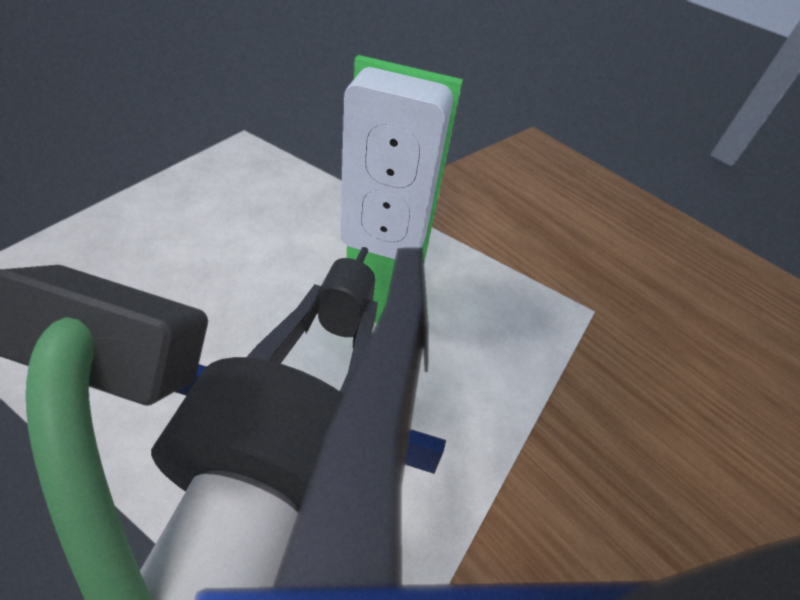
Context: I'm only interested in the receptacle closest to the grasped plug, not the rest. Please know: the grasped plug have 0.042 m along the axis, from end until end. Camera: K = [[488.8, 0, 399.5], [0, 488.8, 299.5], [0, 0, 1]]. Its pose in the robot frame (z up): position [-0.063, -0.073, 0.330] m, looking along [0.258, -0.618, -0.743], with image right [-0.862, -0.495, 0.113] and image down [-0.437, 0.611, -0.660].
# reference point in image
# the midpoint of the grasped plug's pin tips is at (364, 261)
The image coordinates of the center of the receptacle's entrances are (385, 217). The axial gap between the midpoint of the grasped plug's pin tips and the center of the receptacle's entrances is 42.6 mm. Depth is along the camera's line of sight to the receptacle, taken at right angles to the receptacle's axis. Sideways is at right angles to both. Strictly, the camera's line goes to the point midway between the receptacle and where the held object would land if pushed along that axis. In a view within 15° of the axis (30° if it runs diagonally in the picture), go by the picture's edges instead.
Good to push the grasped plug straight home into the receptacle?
Yes. It's lined up and straight, so guide it straight in.

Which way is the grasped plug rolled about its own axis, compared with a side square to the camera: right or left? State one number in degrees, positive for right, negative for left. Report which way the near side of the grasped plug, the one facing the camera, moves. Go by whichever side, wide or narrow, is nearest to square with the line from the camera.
-14.8

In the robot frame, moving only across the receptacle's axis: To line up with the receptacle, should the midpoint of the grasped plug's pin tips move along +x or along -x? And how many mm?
0.1 mm +x

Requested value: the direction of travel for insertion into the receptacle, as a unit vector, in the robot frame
[0.25, -0.97, 0.00]

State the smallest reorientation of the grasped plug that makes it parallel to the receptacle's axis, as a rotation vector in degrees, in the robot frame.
[0, 0, 0]

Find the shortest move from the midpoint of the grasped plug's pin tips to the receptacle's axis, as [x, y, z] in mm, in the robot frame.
[0.1, 0.0, 0.0]
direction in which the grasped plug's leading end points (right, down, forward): [0.26, -0.70, 0.66]
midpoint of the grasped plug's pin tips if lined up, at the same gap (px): (364, 261)
